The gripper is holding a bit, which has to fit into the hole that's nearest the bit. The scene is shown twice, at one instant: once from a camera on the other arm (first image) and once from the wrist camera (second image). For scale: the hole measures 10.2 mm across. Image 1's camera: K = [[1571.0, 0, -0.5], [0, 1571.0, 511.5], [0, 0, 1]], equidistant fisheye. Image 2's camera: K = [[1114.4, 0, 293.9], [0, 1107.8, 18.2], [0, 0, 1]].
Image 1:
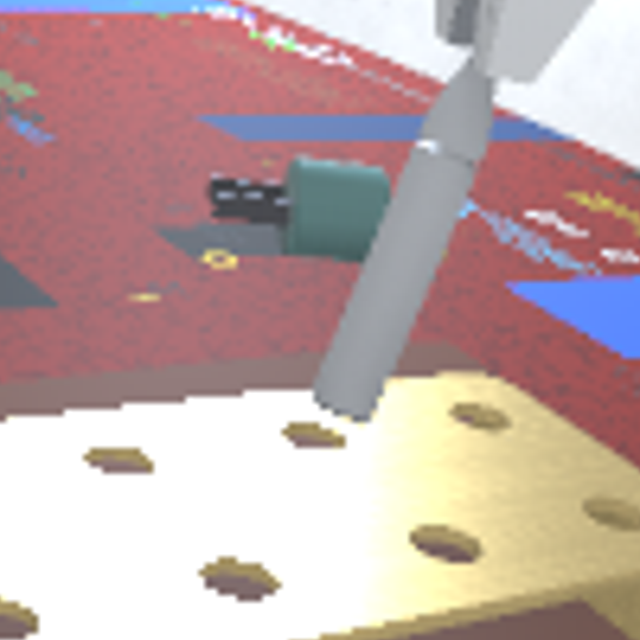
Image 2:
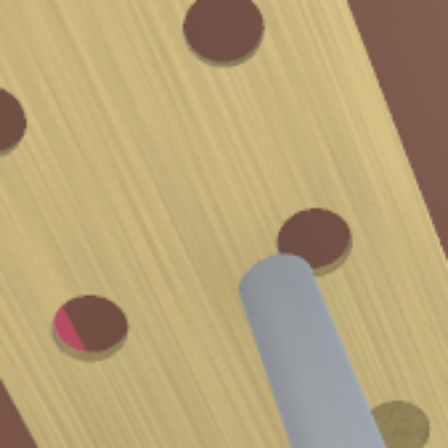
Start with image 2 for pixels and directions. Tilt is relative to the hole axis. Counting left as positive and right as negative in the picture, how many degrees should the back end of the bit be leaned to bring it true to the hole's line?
10°

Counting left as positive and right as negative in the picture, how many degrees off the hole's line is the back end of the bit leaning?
-10°

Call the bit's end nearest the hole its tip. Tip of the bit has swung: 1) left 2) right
1

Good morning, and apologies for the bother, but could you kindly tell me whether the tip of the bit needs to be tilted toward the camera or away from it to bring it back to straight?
Away

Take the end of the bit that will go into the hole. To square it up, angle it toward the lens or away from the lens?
Away from the lens

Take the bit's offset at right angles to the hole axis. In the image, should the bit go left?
No

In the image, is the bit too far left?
Yes

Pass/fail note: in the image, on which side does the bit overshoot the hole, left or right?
Left
